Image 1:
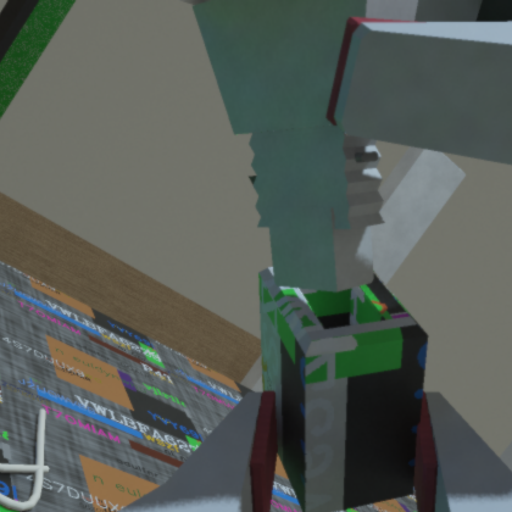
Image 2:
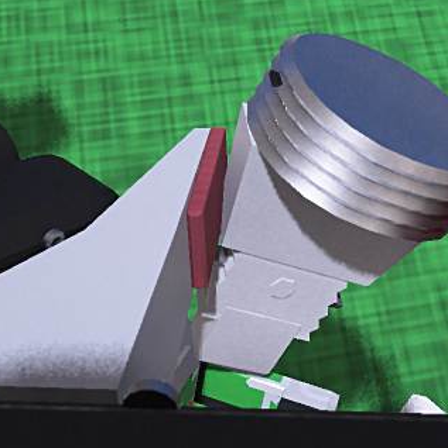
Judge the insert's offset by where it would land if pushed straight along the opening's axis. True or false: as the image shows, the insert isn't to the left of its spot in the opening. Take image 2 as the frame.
False

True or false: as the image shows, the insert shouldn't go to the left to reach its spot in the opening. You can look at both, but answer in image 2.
True

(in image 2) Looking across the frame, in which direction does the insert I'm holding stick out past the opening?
To the left.

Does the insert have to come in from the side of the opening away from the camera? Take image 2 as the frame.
Yes

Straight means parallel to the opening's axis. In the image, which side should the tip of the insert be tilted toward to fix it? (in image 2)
Right

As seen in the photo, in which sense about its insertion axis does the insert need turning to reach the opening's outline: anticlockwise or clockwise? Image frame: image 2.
clockwise

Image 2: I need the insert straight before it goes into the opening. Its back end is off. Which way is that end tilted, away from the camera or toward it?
Toward the camera.

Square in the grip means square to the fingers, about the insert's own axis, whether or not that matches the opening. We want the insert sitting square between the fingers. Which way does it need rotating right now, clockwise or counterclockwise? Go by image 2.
It needs rotating clockwise, by 15.4°.

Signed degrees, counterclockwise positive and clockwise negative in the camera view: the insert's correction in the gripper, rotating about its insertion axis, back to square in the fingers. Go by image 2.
-15.4°
